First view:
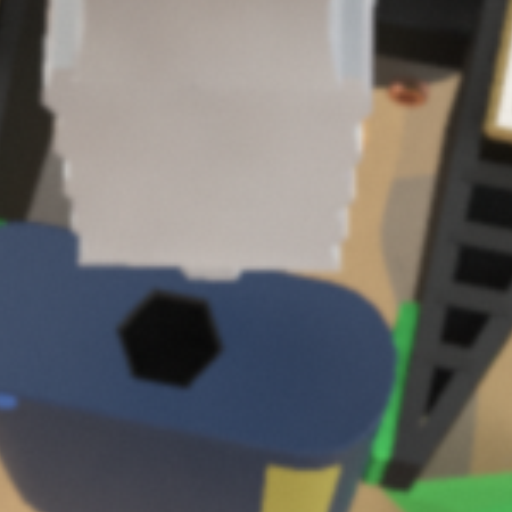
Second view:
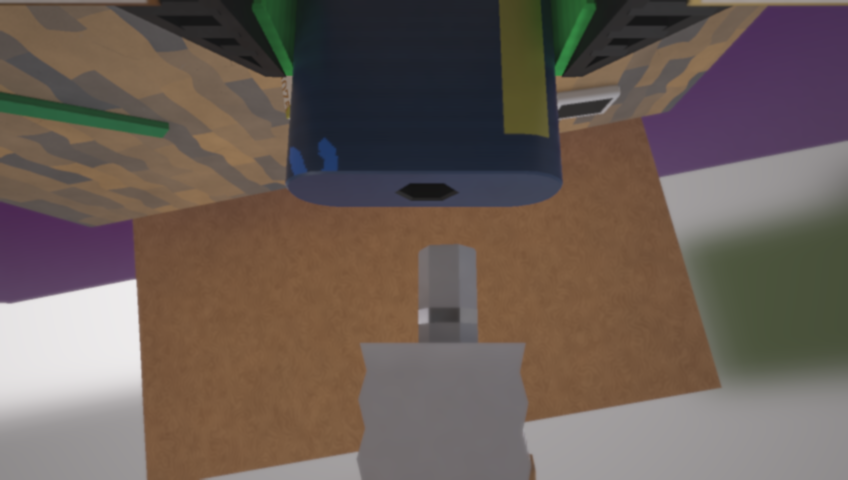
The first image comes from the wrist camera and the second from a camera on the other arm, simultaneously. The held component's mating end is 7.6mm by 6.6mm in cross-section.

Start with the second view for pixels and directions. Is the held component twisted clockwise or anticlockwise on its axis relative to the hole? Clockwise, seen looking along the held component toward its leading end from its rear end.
anticlockwise

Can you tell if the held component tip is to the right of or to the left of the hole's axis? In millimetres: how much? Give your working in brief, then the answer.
Leading end at (446, 249), hole at (426, 192)
Gap along the axis ≈ 9.7 mm
Pushed straight in, it lands at (446, 179)
Its miss has a component of 19.4 px to the right
Scale that way ≈ 7.04 px/mm
Offset = 19.4 / 7.04 = 2.8 mm
Answer: right, 2.8 mm

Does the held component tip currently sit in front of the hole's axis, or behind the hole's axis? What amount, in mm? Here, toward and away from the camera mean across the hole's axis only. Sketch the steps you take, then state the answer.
The second view: leading end at (446, 249), hole at (426, 192)
The first view: leading end at (212, 242), hole at (170, 338)
Let g be the gap along the axis, d the offset away from the second view's camera, and s the offset to the right in the second view
s ≈ 2.7 mm
In the second view it looks 7.5 mm out along the axis: 0.95 g + 0.32 d - 0.01 s = 7.5
In the first view it looks 7.4 mm out along the axis: 0.32 g - 0.91 d - 0.26 s = 7.4
Solving: g = 9.8 mm, d = -5.5 mm
Answer: in front, 5.5 mm

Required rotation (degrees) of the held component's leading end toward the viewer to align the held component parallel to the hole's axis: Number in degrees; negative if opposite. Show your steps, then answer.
Leading end at (446, 249)
20 mm back along its center line: (448, 409)
If it were straight, that would be at (448, 409)
The difference has a component of 0.0 px toward the viewer
At about 1.07 px/mm, that's 0.0 / 1.07 = 0.0 mm
Its rear end leans asin(0.0 / 20) = 0° that way
Answer: 0

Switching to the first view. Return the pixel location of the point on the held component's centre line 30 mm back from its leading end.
(211, 58)

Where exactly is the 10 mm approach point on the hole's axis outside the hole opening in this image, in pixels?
(166, 297)

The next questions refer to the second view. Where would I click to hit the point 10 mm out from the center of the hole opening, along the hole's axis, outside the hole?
(426, 259)

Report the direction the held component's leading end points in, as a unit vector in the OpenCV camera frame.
[0.00, -0.98, 0.22]

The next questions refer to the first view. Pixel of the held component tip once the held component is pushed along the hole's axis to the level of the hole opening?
(213, 285)

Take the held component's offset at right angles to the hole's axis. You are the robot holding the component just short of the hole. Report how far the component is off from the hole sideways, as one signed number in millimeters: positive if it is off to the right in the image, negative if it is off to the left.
+3.9 mm

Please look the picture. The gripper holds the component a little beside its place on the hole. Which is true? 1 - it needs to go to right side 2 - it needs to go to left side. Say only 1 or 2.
2
